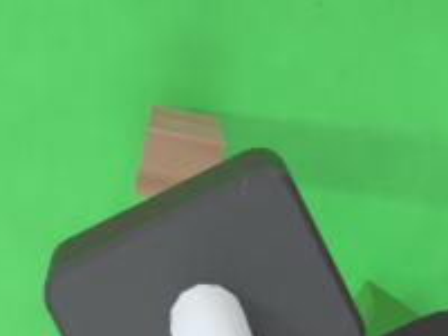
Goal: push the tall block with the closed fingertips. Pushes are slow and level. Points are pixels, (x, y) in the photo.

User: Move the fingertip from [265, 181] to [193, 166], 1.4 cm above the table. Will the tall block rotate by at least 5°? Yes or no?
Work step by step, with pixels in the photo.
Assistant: In the photo, it goes mostly left.
The center of mass is at [179, 152]. Projected to the push's height, it's at [179, 142].
The push's line passes below the center of mass.
Pushing left, below the center of mass, turns it clockwise.
Answer: Yes
